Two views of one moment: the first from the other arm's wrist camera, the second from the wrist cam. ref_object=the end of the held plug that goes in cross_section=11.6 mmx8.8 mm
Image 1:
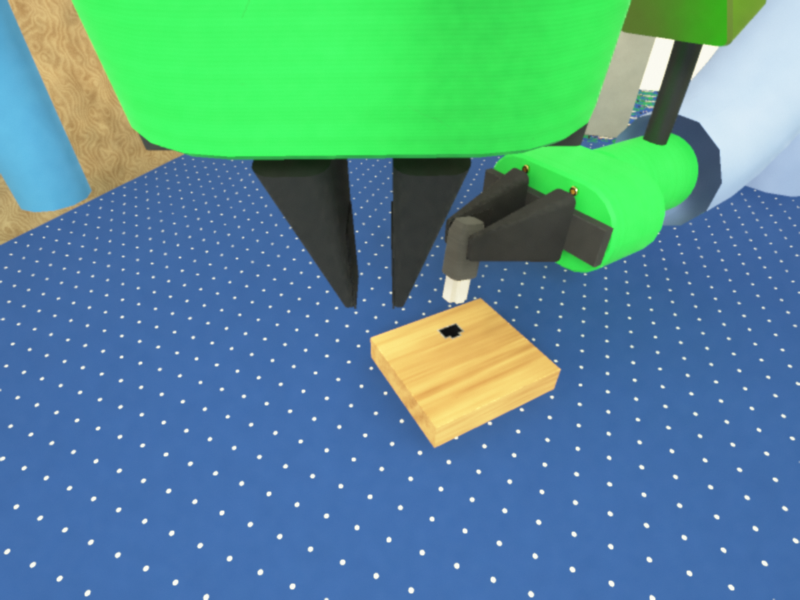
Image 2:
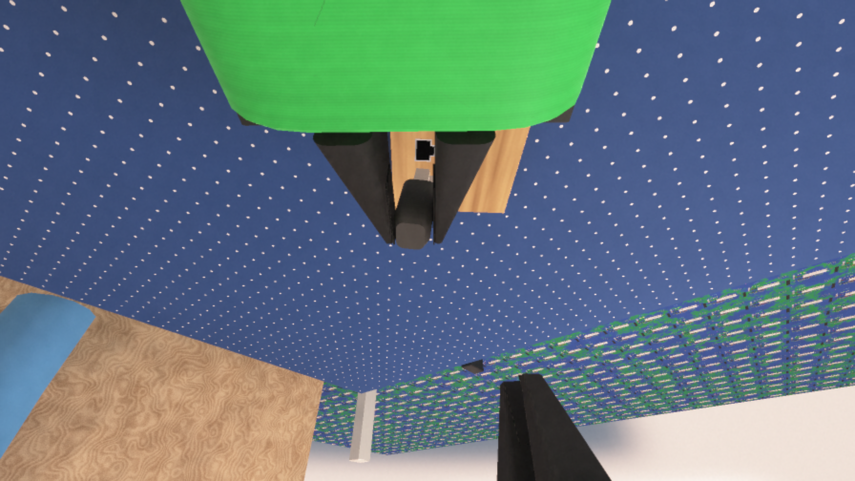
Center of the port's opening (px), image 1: (450, 330)
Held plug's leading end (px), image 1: (454, 298)
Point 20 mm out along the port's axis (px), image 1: (453, 304)
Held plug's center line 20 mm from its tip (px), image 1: (460, 265)
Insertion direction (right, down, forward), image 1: [0.00, 0.78, 0.63]
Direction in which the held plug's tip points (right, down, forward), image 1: [-0.10, 0.87, 0.48]
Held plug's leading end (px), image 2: (422, 179)
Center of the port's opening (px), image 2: (423, 150)
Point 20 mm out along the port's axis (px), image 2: (422, 173)
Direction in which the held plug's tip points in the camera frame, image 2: [0.09, -0.63, 0.77]
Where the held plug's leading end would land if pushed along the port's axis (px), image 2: (423, 150)
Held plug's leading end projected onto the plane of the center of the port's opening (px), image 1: (450, 330)
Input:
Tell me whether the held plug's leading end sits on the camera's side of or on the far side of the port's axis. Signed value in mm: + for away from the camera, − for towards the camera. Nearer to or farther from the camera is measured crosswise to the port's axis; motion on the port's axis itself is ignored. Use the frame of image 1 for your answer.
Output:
-0.1
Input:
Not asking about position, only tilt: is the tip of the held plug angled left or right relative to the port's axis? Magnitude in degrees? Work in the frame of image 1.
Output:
4° left
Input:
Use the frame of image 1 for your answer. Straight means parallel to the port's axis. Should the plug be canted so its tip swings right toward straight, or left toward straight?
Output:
Right
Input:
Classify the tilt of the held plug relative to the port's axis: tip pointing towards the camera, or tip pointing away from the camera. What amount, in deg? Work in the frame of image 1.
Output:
10° towards
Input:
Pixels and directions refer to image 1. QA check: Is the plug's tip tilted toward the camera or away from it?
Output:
The tip is tilted 10° toward the camera.
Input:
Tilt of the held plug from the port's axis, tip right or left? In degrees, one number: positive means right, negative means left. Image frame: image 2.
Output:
6
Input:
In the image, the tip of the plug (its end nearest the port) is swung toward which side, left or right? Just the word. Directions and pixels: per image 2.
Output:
right
